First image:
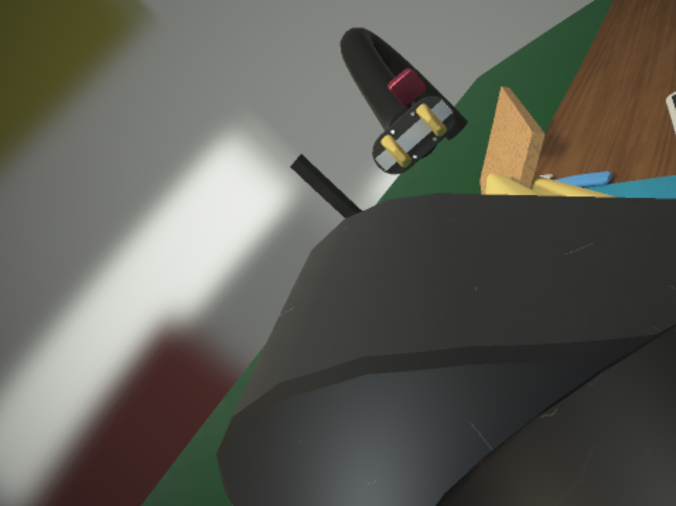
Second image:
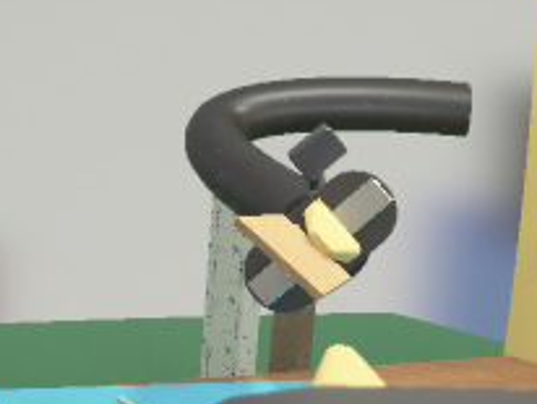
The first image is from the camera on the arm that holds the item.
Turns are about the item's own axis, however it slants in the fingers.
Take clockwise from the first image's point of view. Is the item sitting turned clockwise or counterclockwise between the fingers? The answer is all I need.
Clockwise

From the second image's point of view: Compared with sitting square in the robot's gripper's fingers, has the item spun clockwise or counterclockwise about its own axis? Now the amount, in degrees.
8 degrees counterclockwise

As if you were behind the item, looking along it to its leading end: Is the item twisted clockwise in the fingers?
Yes

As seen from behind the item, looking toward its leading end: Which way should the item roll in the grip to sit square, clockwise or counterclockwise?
Counterclockwise
